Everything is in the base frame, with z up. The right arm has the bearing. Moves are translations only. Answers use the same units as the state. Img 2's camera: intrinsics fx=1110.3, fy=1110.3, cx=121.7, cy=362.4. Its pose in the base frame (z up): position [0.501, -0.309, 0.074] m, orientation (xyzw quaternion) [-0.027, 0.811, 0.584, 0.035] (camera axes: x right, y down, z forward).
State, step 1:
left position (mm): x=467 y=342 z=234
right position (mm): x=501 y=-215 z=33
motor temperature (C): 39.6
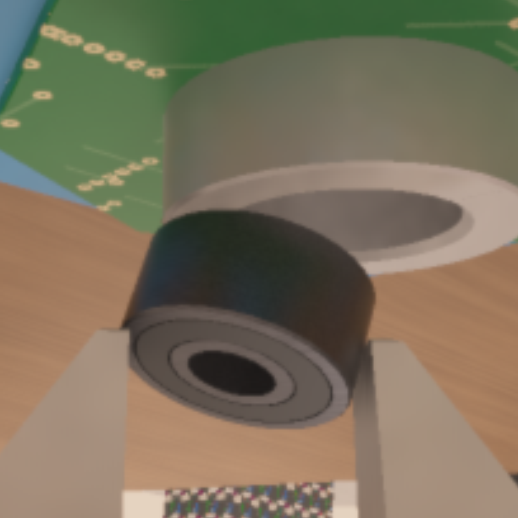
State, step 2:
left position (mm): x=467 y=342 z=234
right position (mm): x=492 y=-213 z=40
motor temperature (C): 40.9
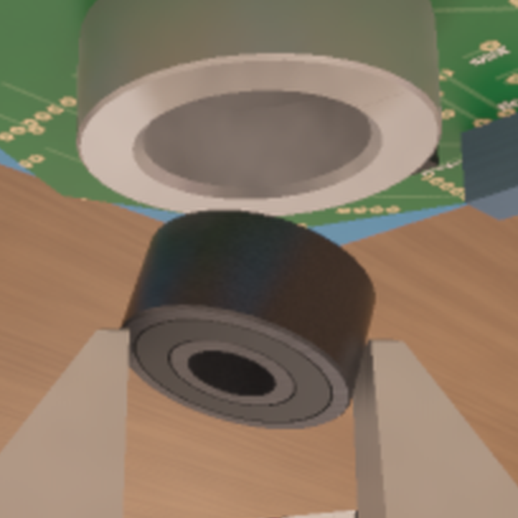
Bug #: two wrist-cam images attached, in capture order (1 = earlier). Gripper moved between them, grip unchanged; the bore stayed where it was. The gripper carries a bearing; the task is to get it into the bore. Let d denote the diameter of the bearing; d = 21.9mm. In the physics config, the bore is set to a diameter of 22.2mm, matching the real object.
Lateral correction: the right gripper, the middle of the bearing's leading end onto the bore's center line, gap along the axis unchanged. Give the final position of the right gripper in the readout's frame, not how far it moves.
x=492 y=-213 z=40
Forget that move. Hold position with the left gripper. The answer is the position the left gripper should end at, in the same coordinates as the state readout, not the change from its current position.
x=467 y=342 z=234
